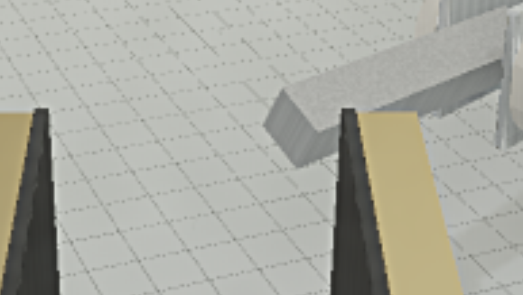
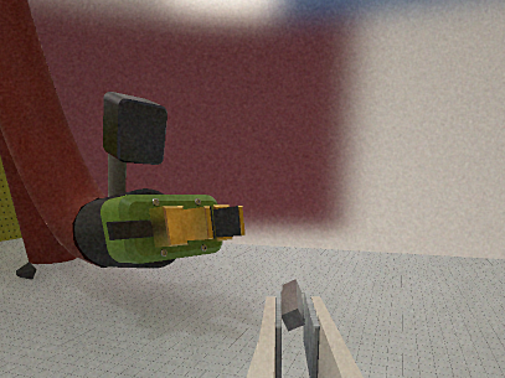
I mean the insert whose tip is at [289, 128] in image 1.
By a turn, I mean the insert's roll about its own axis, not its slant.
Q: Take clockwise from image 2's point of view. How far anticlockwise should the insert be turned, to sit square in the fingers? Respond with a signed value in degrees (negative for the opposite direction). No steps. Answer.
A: -25

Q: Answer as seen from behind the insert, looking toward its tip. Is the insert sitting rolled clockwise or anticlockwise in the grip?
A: anticlockwise
